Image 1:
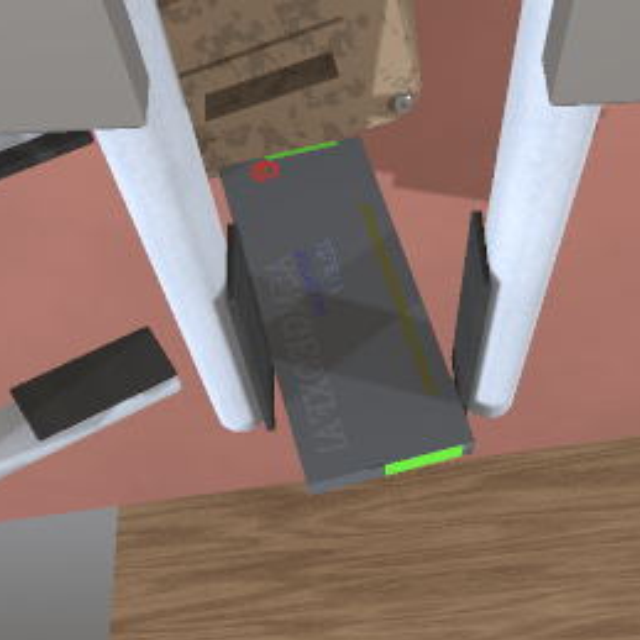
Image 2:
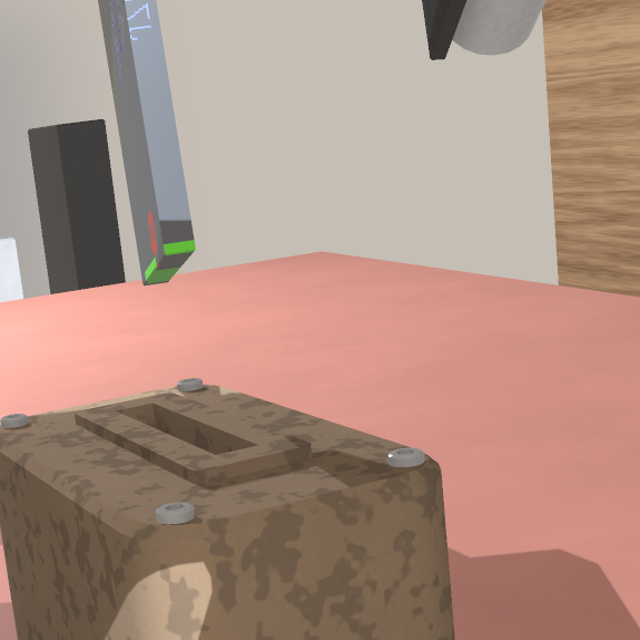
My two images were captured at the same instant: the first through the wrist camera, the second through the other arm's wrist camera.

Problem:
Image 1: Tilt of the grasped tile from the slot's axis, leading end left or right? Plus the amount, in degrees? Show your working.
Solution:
Leading end at [290, 158]
50 mm back along its center line: [345, 326]
If it were straight, that would be at [294, 335]
The difference has a component of 51.2 px right
At about 4.7 px/mm, that's 51.2 / 4.7 = 10.9 mm
Its tail end leans asin(10.9 / 50) = 13° that way, so its leading end points left
Answer: left, 13°

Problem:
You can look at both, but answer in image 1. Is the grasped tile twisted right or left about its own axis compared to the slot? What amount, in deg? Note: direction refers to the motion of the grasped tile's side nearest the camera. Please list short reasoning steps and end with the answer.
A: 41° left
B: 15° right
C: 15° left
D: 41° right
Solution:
Across its leading end, its midline runs from [219, 174] to [360, 142]
Matched to the slot, that would run from [226, 190] to [356, 125]
So it's rolled about 15° right
Answer: B

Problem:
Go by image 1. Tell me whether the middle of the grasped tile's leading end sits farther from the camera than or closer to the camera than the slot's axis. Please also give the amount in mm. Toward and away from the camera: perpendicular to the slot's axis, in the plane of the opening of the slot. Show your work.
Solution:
Image 1: leading end at [290, 158], slot at [265, 88]
Image 2: leading end at [167, 270], slot at [181, 426]
Let g be the gap along the axis, d the offset away from image 1's camera, and s the offset to the right in image 1
s ≈ 5.7 mm
In image 1 it looks 12.9 mm out along the axis: 0.59 g + 0.81 d - 0.02 s = 12.9
In image 2 it looks 22.0 mm out along the axis: 0.97 g - 0.01 d + 0.23 s = 22.0
Solving: g = 21.3 mm, d = 0.5 mm
Answer: farther, 0.5 mm

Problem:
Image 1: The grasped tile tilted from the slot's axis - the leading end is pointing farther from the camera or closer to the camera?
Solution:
farther
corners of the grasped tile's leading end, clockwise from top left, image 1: [217, 166], [359, 134], [360, 150], [221, 182]
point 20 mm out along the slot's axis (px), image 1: [265, 150]
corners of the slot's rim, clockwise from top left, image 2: [115, 410], [152, 403], [259, 445], [215, 455]
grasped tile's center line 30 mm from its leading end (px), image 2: [133, 59]
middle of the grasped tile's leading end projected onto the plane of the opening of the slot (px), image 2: [185, 417]
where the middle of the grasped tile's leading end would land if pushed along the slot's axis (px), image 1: [288, 92]

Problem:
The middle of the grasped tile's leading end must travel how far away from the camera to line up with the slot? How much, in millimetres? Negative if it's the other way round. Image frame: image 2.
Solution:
-5.7

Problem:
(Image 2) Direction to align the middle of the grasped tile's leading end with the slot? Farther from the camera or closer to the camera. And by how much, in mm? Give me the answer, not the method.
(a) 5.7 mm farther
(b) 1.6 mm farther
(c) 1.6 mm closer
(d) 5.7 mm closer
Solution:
d
